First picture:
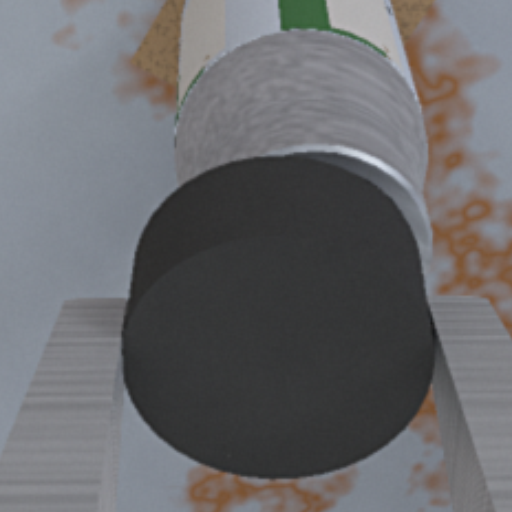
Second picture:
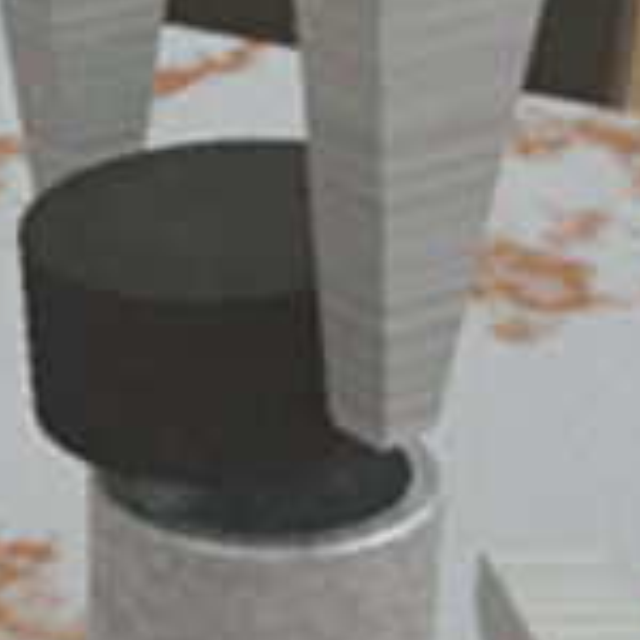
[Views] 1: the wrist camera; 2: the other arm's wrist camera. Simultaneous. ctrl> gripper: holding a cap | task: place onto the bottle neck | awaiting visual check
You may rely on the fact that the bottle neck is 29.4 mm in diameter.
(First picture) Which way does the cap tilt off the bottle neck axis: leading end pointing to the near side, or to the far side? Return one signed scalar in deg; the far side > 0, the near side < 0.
-3
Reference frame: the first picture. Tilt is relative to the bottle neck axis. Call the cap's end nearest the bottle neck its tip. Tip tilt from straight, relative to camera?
3° toward the camera.
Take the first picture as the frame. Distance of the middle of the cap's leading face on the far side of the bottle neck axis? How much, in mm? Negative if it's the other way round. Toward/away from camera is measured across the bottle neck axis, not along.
0
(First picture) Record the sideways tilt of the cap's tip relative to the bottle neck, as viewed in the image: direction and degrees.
Right, 2°
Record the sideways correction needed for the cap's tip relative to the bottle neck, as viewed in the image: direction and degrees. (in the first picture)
Left, 2°
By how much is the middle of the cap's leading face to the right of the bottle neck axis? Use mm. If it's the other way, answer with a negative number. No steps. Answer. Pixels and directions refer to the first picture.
-4
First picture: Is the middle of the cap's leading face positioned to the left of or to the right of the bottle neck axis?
left
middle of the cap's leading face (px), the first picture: [277, 278]
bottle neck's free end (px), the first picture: [311, 255]
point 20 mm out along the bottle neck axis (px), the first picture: [322, 351]
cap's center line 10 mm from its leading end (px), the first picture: [277, 330]
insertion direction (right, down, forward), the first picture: [-0.03, -0.54, 0.84]
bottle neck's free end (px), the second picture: [265, 467]
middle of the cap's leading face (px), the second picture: [235, 393]
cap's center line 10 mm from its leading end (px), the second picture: [230, 283]
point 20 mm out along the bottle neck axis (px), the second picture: [273, 242]
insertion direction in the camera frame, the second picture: [0.04, 0.88, 0.47]
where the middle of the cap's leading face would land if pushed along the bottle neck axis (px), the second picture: [234, 447]
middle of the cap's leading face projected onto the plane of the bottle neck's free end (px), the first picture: [275, 256]
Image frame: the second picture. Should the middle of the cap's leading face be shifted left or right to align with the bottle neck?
right
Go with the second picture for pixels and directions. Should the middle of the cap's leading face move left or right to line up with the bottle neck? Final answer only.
right
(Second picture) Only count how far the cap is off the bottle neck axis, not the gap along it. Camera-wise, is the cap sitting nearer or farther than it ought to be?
farther
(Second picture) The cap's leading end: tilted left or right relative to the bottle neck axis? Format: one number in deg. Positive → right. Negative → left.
+4
